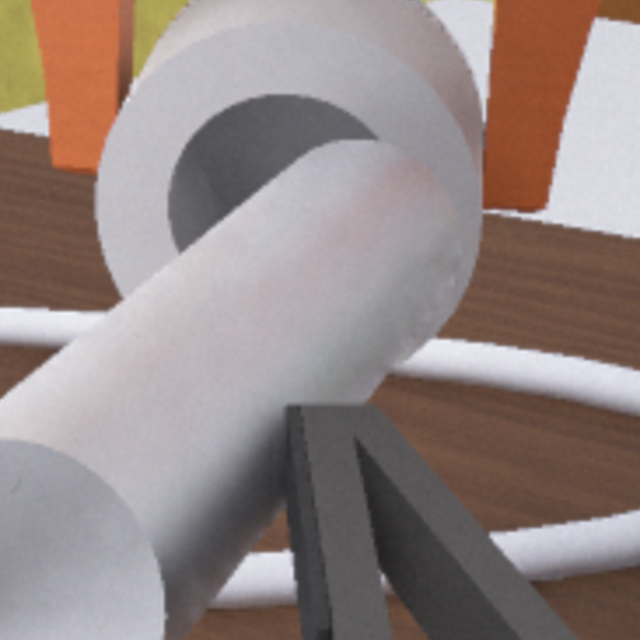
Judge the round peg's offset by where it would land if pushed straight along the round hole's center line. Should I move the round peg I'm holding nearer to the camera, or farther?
I should move it farther.
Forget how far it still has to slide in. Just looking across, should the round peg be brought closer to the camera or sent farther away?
farther away
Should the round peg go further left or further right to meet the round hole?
left
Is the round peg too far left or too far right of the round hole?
right
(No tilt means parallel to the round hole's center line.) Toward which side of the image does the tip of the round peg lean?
Right
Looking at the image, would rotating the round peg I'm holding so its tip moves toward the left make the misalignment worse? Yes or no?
No
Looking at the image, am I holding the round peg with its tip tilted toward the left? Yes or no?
No
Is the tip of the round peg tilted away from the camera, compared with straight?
Yes
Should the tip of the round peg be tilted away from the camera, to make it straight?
No
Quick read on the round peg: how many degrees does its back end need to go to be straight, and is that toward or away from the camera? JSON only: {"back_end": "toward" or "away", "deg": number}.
{"back_end": "away", "deg": 3}
